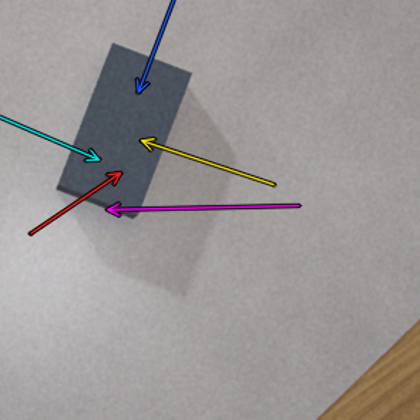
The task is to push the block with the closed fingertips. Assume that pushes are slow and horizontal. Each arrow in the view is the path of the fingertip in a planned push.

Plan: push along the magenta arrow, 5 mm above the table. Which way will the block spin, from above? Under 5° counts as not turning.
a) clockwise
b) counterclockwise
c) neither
a
